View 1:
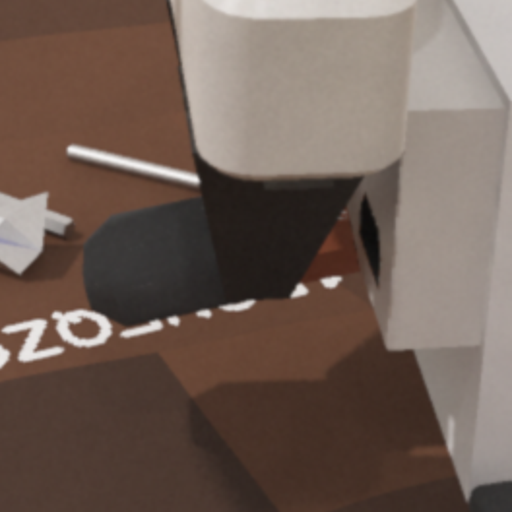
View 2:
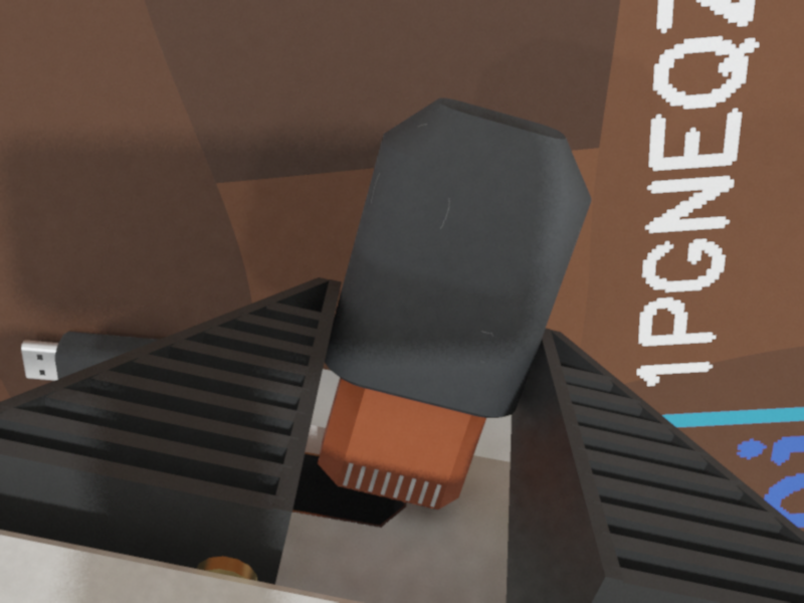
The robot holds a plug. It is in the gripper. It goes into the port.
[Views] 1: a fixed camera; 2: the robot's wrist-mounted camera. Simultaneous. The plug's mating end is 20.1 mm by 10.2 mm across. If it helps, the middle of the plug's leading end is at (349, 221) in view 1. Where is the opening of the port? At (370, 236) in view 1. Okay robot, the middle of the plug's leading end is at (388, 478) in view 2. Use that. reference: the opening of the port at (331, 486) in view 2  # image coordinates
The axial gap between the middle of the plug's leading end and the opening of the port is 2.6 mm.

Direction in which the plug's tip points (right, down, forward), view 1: [0.98, -0.20, 0.04]
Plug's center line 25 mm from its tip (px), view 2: (439, 317)
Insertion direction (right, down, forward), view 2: [-0.22, 0.80, 0.56]
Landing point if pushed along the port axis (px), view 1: (363, 220)
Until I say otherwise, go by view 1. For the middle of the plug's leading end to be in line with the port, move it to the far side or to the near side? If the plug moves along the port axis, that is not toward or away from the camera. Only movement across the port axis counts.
Near side
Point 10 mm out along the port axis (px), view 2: (344, 434)
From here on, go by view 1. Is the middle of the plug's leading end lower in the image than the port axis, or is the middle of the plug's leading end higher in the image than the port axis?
Higher
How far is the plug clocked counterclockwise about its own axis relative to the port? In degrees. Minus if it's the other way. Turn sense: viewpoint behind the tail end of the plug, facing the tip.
-2
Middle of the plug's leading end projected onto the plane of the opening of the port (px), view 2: (384, 491)
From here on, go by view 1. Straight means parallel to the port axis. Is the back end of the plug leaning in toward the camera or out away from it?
away
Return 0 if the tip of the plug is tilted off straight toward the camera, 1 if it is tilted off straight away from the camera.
0
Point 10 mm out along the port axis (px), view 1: (318, 238)
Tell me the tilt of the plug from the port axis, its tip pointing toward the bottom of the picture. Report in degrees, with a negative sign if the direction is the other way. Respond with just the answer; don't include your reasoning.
-10
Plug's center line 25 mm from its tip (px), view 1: (223, 247)
